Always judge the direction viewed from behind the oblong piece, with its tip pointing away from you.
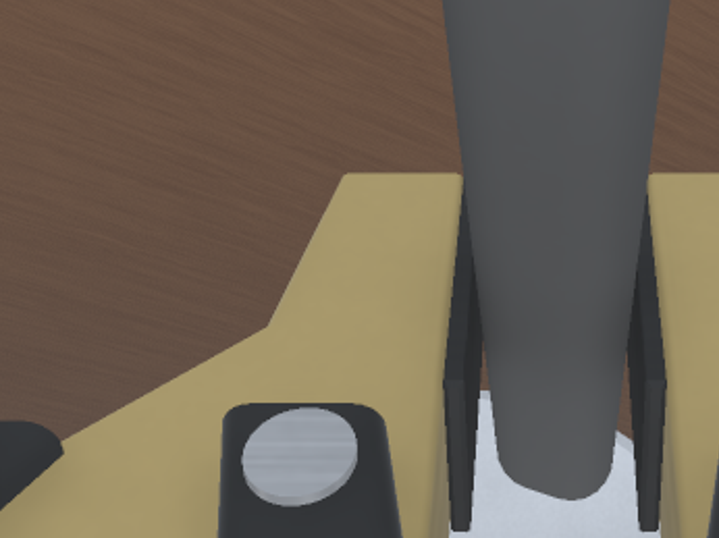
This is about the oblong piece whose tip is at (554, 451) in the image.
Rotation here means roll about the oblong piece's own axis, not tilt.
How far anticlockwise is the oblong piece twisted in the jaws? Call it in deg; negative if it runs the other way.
-18

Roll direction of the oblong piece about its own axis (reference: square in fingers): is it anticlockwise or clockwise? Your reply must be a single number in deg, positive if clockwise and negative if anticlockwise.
18
